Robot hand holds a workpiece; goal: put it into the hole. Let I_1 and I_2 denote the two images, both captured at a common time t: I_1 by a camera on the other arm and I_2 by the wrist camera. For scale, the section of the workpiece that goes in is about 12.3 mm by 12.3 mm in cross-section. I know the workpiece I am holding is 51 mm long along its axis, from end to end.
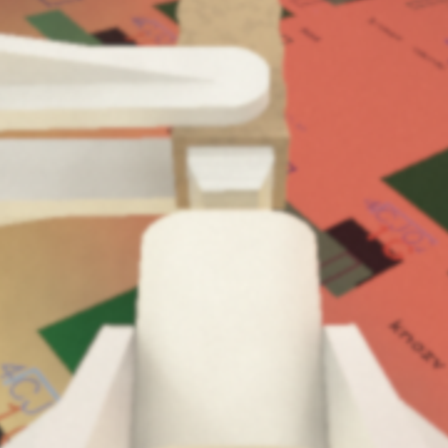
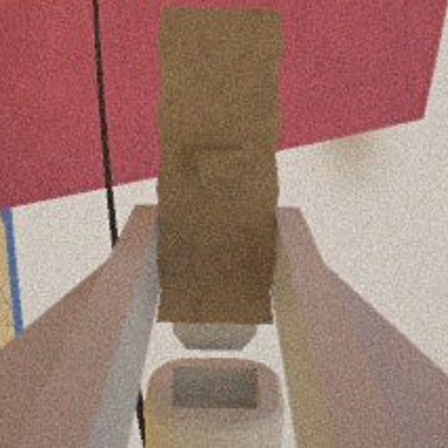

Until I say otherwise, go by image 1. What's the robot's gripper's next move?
It's lined up and straight, so push it straight in.
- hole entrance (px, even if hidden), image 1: [231, 254]
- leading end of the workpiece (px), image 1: [230, 207]
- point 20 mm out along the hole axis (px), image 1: [230, 148]
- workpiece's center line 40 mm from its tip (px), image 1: [229, 29]
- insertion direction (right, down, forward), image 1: [-0.01, 0.78, -0.62]
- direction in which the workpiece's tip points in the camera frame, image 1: [-0.01, 0.78, -0.62]
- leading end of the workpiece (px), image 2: [214, 339]
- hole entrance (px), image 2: [215, 386]
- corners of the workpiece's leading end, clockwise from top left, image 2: [188, 327], [240, 328], [241, 350], [186, 349]
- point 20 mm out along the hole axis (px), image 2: [217, 270]
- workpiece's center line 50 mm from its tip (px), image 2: [220, 11]
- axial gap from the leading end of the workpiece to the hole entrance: 9 mm
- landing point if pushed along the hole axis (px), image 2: [213, 386]
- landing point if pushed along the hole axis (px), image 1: [230, 255]
